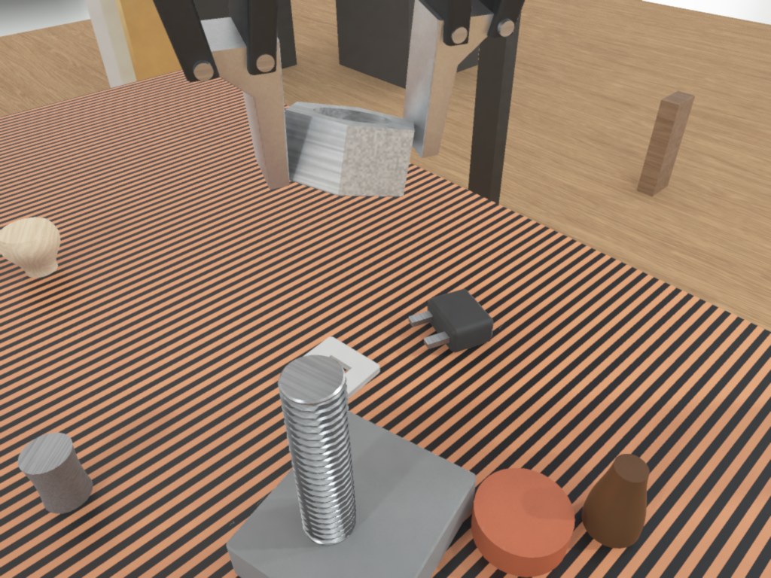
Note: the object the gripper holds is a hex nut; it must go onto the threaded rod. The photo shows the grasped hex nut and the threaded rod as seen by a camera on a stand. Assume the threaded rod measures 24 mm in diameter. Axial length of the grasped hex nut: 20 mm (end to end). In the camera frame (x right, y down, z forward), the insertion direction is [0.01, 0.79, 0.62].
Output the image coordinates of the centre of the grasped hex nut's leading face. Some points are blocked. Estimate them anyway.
(344, 179)

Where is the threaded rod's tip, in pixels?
(311, 376)

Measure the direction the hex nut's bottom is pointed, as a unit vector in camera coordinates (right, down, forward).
[-0.15, 0.91, 0.38]

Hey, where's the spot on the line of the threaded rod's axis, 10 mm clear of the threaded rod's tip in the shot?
(309, 356)

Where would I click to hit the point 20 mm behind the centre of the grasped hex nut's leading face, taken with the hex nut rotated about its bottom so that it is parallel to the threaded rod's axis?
(340, 120)

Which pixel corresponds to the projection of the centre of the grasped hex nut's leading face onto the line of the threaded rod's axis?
(293, 230)

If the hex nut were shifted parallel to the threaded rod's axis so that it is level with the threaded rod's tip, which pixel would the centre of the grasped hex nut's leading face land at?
(352, 319)

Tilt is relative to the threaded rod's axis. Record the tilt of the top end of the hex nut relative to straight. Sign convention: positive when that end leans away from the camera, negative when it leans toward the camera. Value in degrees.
14°

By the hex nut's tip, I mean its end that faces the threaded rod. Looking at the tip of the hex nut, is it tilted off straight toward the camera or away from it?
Toward

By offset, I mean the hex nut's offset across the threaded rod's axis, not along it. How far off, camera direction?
28.1 mm too far from the camera.

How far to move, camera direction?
28.1 mm toward the camera.

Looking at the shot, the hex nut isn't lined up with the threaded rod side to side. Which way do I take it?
Left

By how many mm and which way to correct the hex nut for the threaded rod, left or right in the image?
16.6 mm left

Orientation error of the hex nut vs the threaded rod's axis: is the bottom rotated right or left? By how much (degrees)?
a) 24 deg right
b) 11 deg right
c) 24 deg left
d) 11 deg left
d
